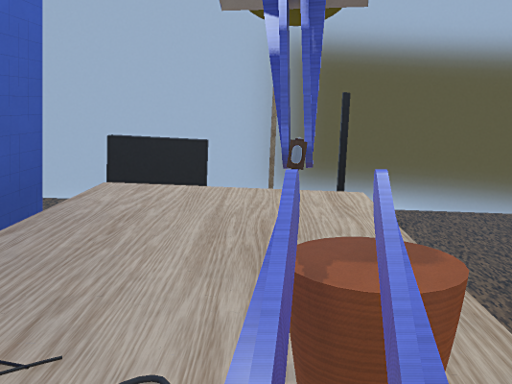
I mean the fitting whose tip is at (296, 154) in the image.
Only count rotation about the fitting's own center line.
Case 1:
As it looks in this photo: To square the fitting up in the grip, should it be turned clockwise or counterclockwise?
Counterclockwise
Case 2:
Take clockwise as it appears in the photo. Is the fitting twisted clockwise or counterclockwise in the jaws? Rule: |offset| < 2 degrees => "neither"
Clockwise
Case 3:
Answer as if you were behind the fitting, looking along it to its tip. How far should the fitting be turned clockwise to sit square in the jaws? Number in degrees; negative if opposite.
11.1
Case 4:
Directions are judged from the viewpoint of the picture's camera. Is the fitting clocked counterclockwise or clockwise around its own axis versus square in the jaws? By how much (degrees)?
Clockwise, 11.1 degrees
